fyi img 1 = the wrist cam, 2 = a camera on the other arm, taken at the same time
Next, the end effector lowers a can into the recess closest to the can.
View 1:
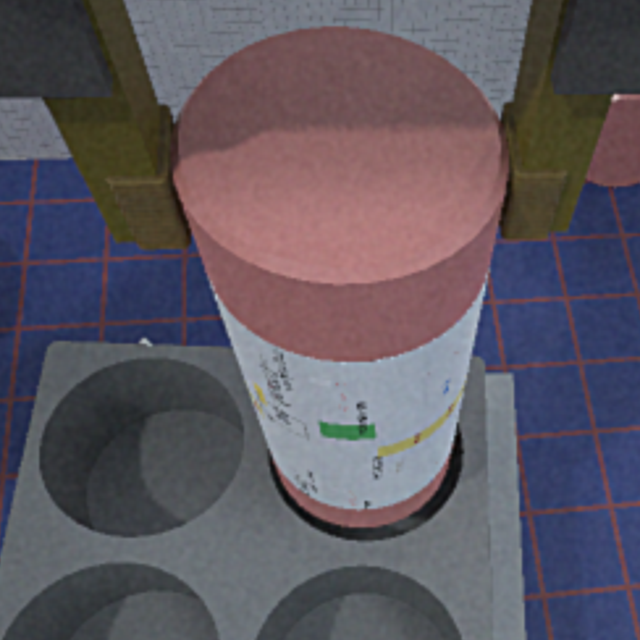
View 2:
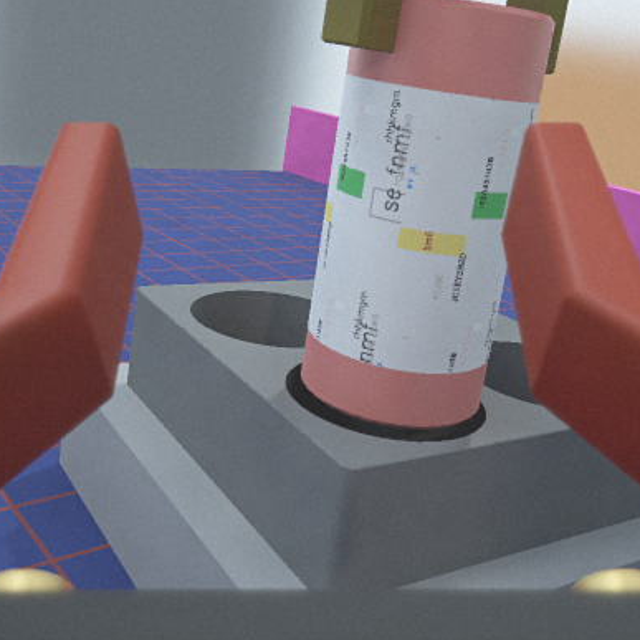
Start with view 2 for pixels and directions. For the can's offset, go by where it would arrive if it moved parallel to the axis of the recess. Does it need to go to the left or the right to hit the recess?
left

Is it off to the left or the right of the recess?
right
